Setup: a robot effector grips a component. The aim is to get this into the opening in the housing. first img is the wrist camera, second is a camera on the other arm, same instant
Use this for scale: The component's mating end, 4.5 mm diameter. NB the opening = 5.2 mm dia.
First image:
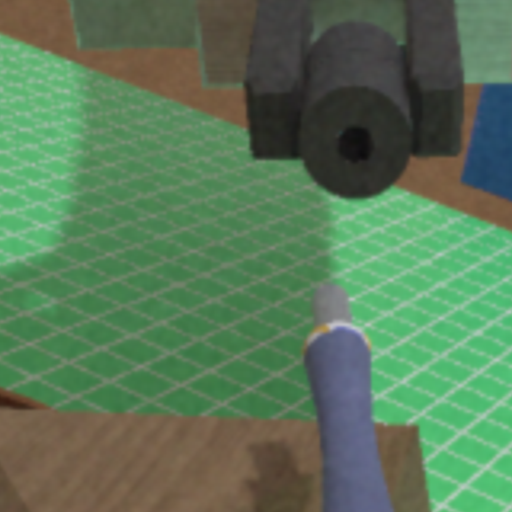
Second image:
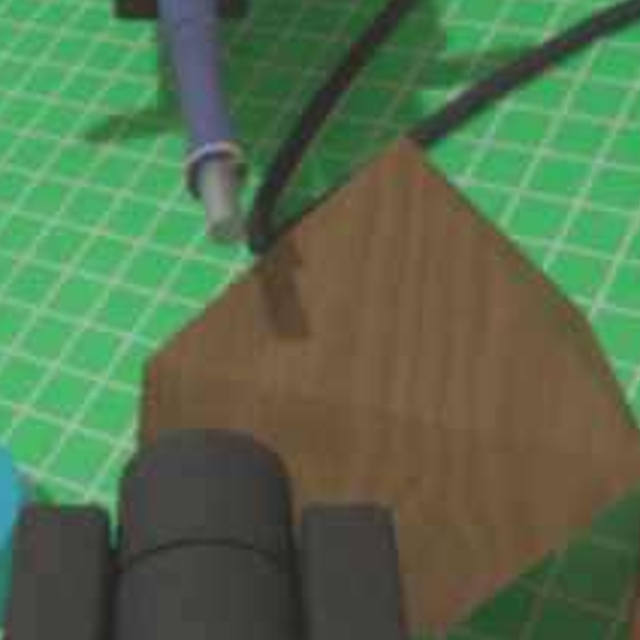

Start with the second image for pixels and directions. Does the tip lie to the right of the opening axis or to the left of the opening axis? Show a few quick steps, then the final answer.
Tip at (227, 232), opening at (204, 490)
Gap along the axis ≈ 40.7 mm
Pushed straight in, it lands at (234, 491)
Its miss has a component of 30.1 px to the right
Scale that way ≈ 10.73 px/mm
Offset = 30.1 / 10.73 = 2.8 mm
Answer: Right
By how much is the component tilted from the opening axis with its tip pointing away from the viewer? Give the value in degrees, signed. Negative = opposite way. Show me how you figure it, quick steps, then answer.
Tip at (227, 232)
50 mm back along its center line: (191, 29)
If it were straight, that would be at (221, 30)
The difference has a component of 2.2 px toward the viewer
At about 6.76 px/mm, that's 2.2 / 6.76 = 0.3 mm
Its back end leans asin(0.3 / 50) = 0° that way
Answer: 0
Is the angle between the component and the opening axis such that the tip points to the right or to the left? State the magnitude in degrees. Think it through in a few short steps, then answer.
Tip at (227, 232)
50 mm back along its center line: (191, 29)
If it were straight, that would be at (221, 30)
The difference has a component of 29.4 px to the left
At about 6.83 px/mm, that's 29.4 / 6.83 = 4.3 mm
Its back end leans asin(4.3 / 50) = 5° that way, so its tip points to the right
Answer: Right, 5 deg
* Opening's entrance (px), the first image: (355, 144)
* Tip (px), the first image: (330, 300)
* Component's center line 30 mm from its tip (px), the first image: (349, 454)
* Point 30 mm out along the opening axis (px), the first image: (354, 252)
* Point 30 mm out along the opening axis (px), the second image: (203, 288)
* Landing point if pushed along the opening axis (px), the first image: (335, 146)
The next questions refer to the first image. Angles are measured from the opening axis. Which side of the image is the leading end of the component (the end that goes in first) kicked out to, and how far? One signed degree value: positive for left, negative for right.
5°
